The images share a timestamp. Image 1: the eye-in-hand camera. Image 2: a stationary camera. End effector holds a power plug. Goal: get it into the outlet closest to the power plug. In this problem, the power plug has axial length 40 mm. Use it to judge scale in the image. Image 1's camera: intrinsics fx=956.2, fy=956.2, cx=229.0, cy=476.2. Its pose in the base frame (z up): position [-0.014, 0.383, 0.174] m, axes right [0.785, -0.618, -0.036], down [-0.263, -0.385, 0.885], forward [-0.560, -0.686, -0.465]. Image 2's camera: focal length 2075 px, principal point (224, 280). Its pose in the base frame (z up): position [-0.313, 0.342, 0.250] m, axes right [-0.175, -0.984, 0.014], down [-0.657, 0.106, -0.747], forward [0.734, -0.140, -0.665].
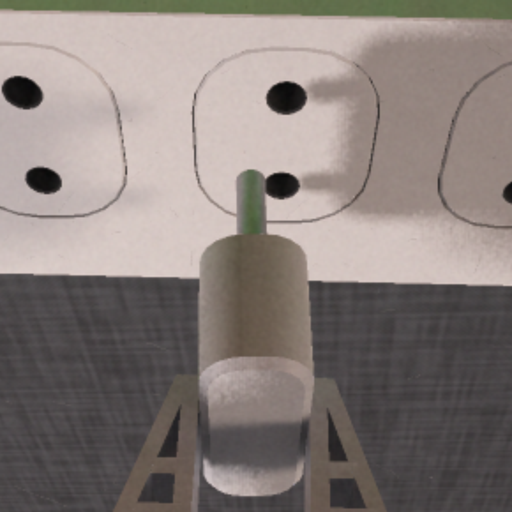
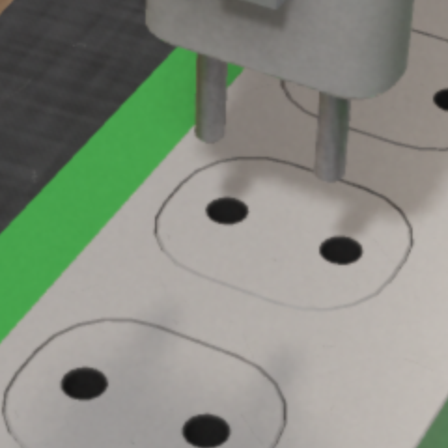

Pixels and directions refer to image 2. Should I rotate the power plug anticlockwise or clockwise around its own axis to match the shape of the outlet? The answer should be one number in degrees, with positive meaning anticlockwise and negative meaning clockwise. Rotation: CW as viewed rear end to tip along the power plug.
0
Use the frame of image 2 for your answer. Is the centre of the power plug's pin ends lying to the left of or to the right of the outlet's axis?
left
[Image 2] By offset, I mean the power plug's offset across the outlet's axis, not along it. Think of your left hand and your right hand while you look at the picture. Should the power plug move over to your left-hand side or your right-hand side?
It should move over to the right-hand side.
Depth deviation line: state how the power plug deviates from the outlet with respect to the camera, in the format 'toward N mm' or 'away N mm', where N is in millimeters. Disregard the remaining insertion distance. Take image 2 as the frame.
toward 5 mm
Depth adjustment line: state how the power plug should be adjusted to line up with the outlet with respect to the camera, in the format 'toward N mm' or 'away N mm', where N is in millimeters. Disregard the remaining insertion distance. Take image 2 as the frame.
away 5 mm
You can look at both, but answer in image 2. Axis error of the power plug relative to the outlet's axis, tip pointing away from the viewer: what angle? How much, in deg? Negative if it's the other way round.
-2
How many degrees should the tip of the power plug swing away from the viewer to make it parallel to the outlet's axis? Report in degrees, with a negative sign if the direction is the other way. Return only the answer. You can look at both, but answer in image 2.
2
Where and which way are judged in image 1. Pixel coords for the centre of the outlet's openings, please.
(283, 144)
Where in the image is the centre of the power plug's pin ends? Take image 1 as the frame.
(249, 222)
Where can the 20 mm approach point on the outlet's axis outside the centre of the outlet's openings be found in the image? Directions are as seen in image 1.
(282, 235)
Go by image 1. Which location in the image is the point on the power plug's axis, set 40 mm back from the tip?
(254, 439)
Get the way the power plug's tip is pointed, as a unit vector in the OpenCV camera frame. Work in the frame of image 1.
[-0.01, -0.88, 0.47]
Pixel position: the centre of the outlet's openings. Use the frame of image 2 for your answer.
(283, 230)
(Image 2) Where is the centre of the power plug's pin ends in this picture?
(268, 155)
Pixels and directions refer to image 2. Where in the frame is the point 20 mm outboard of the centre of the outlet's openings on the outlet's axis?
(288, 123)
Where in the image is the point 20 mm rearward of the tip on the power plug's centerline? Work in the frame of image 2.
(275, 36)
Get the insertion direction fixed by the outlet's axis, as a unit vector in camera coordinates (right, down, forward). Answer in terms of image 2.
[-0.01, 0.75, 0.66]
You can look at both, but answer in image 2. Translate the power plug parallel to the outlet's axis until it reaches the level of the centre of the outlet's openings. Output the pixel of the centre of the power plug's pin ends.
(265, 249)
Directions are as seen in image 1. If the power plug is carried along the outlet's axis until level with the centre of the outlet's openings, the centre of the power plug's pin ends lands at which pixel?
(252, 142)
